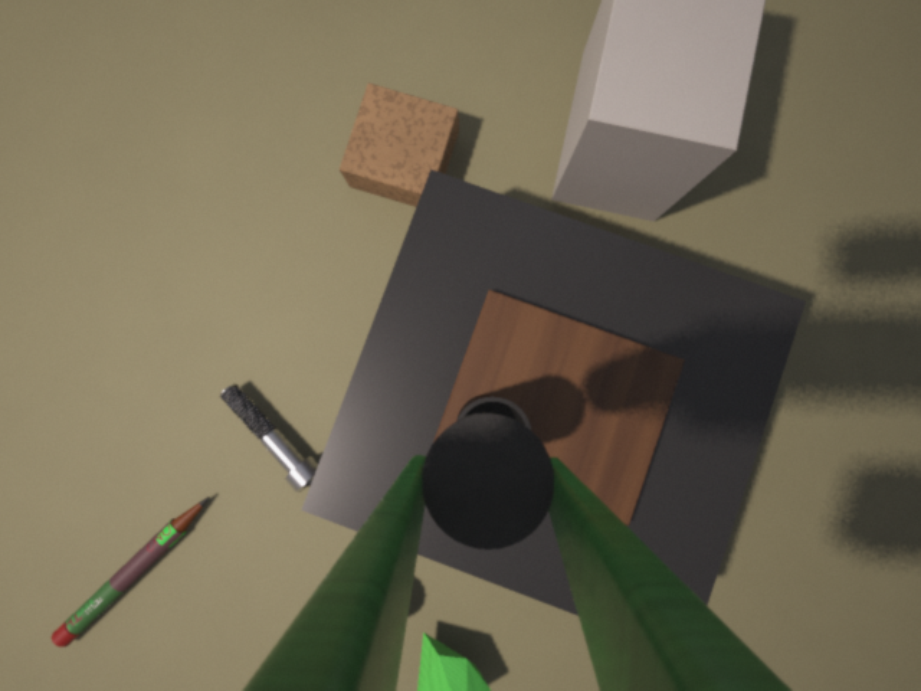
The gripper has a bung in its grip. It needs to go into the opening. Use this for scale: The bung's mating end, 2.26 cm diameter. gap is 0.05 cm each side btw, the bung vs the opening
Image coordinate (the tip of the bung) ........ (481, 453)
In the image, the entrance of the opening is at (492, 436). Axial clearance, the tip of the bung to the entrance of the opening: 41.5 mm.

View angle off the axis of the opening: 7°
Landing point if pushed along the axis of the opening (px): (478, 436)
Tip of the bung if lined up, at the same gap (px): (500, 453)

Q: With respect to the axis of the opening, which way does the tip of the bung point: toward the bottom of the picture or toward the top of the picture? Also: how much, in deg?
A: Down, 1°
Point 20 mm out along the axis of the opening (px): (496, 443)
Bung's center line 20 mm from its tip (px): (484, 464)
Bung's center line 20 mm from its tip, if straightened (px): (484, 465)
